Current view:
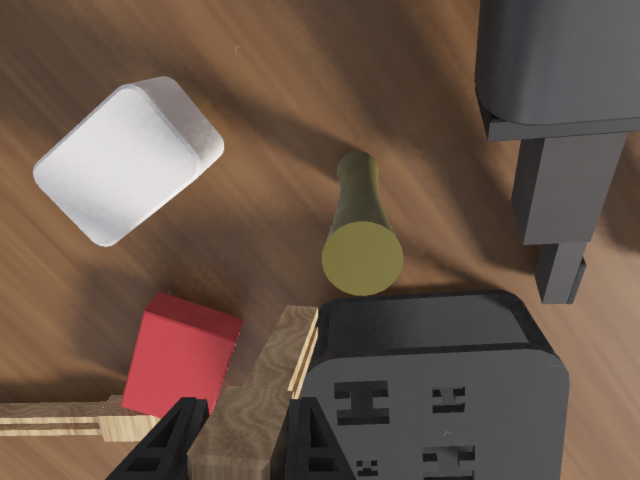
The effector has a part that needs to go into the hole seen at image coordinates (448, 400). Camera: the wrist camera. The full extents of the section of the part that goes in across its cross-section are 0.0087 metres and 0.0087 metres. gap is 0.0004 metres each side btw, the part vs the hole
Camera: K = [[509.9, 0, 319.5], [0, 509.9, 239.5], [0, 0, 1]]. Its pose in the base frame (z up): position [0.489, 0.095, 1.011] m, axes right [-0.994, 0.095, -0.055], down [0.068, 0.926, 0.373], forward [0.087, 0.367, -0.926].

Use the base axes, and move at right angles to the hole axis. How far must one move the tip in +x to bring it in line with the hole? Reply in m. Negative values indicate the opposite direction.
-0.0405

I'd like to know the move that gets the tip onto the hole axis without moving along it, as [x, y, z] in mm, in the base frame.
[-40.5, 30.4, 0.0]

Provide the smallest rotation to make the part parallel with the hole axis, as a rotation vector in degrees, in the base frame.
[-10, -3, 0]

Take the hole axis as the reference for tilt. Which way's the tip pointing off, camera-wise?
Away from the camera.

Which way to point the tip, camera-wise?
Toward the camera.

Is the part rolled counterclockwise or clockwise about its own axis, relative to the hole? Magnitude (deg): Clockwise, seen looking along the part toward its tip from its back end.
Clockwise, 6 degrees

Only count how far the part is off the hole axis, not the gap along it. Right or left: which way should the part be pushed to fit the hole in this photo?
It should be pushed to the right.

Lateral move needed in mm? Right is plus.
40.0 mm

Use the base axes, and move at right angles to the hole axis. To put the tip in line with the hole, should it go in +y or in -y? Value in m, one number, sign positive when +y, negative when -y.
0.0304

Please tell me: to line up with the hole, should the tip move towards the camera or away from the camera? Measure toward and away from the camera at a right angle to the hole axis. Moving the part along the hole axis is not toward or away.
Away

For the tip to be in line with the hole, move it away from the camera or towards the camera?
Away
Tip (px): [302, 321]
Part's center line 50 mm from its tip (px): [261, 417]
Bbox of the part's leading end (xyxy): [287, 305, 318, 336]
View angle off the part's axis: 23 degrees
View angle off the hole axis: 40 degrees
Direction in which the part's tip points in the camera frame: [0.12, -0.20, 0.97]
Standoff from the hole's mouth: 0.0012 m
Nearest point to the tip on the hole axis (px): [449, 402]
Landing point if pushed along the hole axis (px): [302, 318]
